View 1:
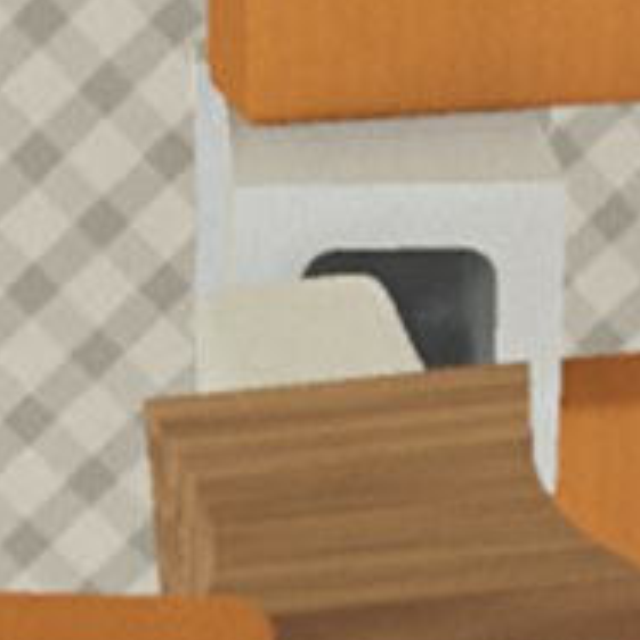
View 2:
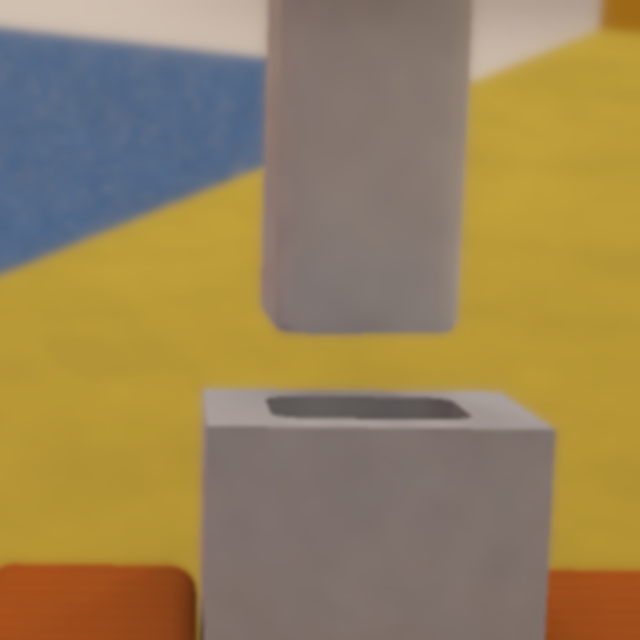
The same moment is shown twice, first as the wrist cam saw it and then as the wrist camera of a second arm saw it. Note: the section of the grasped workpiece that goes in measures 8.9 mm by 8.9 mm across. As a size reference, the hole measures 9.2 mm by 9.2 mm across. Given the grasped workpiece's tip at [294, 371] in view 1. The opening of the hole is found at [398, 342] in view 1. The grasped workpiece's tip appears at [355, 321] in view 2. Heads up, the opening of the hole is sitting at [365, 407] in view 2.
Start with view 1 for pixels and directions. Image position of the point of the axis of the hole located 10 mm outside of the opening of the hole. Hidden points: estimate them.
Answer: [415, 413]
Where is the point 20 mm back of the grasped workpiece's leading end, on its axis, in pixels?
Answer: [353, 530]
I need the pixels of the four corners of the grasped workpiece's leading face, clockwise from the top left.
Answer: [195, 292], [381, 273], [390, 448], [208, 467]
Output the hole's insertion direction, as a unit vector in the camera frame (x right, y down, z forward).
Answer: [-0.01, -0.41, 0.91]
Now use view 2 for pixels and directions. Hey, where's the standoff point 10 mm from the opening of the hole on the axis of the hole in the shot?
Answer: [372, 192]
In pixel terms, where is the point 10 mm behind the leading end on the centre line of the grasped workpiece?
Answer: [363, 113]
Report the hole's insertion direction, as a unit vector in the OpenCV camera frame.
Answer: [-0.01, 0.98, 0.22]
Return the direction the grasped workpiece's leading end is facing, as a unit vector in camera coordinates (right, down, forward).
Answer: [0.00, 0.96, 0.29]
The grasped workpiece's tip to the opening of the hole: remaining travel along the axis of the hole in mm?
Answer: 3.7 mm
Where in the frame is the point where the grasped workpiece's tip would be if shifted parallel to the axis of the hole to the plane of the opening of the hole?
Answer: [353, 395]
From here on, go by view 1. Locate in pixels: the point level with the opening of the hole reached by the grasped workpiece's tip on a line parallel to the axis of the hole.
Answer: [290, 346]
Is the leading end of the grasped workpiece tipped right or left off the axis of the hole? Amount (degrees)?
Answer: 4 degrees left
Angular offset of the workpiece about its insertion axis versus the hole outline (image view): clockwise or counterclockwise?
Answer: counterclockwise
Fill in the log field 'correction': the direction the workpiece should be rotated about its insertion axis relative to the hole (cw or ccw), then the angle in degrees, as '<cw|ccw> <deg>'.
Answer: cw 4
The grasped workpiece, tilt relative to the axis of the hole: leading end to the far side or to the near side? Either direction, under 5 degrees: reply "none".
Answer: none
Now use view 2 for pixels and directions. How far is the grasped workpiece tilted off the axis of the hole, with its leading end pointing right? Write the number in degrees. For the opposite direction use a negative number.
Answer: 0
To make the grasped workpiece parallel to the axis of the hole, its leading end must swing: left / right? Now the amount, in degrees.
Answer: 0 degrees
